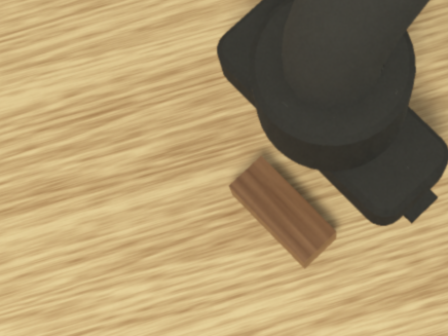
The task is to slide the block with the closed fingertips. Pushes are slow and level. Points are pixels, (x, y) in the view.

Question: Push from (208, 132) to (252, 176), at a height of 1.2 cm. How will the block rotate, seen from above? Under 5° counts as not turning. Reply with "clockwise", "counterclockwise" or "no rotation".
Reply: no rotation
